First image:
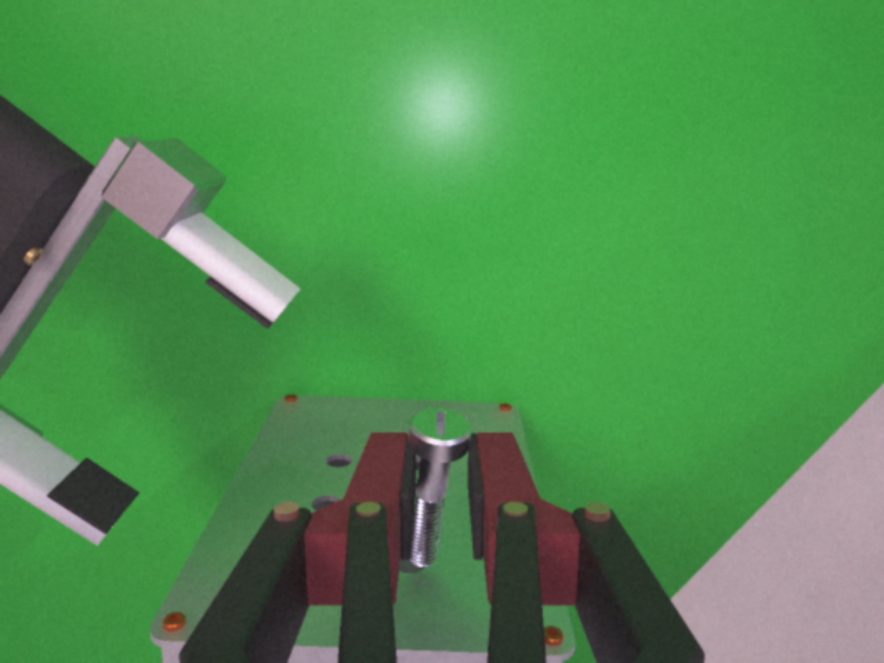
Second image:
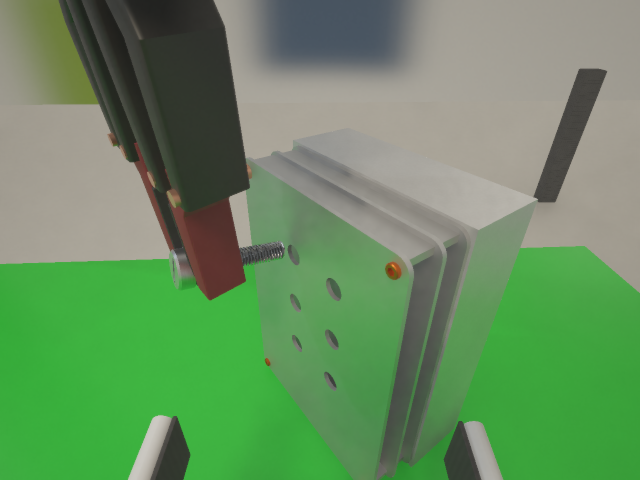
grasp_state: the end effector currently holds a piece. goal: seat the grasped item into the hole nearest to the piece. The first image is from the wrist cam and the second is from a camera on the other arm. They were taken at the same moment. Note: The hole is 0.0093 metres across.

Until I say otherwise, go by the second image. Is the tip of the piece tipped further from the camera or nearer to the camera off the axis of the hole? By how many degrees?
2.0 degrees further
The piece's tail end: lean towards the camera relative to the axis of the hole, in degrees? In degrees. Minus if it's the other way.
2.0
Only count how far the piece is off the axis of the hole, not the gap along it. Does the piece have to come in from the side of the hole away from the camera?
Yes
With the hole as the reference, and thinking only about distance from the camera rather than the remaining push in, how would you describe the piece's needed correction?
Closer to the camera
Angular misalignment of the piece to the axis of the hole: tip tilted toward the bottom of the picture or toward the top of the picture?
Down
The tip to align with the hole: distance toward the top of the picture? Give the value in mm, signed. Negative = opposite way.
-4.1
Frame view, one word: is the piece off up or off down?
up
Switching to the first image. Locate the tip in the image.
[421, 556]
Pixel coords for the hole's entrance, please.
[409, 562]
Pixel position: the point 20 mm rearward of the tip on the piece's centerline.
[430, 498]
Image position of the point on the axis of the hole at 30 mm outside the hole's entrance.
[413, 465]
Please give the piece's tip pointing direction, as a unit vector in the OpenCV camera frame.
[-0.12, 0.89, 0.45]
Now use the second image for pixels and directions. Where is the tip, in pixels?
[281, 249]
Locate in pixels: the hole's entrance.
[293, 255]
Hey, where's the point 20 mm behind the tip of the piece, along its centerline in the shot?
[235, 258]
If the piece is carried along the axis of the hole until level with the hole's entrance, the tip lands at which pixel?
[289, 246]
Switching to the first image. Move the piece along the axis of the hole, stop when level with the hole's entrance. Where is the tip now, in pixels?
[421, 568]
